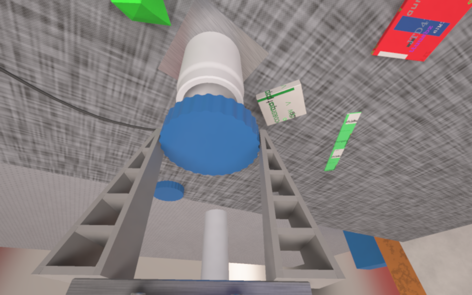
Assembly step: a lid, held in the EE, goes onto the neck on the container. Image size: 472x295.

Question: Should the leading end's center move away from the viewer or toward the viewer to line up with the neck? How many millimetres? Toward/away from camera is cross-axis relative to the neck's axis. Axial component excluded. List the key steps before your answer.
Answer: Leading end at (212, 132), neck at (210, 106)
Gap along the axis ≈ 38.0 mm
Pushed straight on, it lands at (213, 96)
Its miss has a component of 10.1 px toward the viewer
Scale that way ≈ 1.02 px/mm
Offset = 10.1 / 1.02 = 9.9 mm
Final answer: 9.9 mm away
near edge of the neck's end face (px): (211, 78)
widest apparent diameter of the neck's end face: 65 px
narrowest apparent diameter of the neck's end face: 51 px
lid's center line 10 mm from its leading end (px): (210, 143)
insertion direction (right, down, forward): [-0.05, -0.77, 0.64]
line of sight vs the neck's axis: 39°
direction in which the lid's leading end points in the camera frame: [0.01, -0.76, 0.64]
